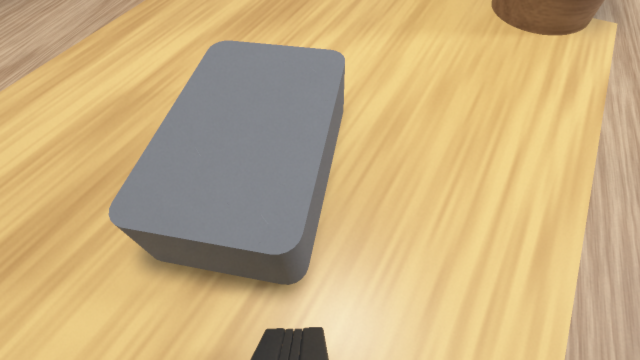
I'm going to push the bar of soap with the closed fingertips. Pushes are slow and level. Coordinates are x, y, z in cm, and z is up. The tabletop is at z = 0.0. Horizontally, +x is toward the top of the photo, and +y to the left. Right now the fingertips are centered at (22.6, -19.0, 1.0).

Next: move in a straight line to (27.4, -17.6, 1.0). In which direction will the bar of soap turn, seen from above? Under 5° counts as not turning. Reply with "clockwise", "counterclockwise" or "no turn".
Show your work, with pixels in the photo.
The push goes from (294, 346) to (262, 197).
In the photo, it goes mostly up.
The center of mass is at (252, 146). Projected to the push's height, it's at (254, 152).
The push's line passes through the center of mass.
Pushing up, through the center of mass, slides it with almost no turn.
Answer: no turn
